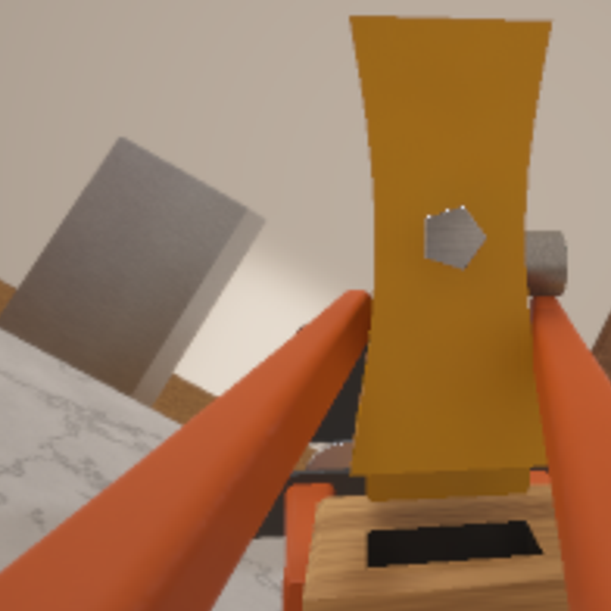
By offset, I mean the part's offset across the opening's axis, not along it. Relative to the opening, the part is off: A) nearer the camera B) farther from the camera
B

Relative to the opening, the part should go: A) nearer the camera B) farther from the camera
A

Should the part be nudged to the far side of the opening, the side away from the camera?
No

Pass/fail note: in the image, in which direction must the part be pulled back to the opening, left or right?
Right

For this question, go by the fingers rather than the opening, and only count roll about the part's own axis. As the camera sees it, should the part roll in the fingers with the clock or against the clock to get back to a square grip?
with the clock

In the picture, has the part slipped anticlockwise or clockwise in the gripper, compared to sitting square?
anticlockwise

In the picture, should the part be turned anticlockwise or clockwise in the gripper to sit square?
clockwise
